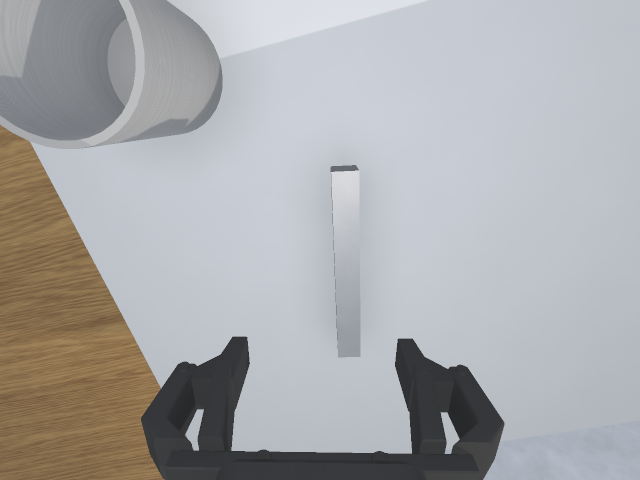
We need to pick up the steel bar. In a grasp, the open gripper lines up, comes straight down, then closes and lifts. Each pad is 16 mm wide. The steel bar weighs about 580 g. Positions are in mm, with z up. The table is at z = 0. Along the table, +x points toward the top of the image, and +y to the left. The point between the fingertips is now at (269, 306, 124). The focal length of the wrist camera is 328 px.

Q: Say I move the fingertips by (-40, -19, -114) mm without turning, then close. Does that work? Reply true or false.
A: true
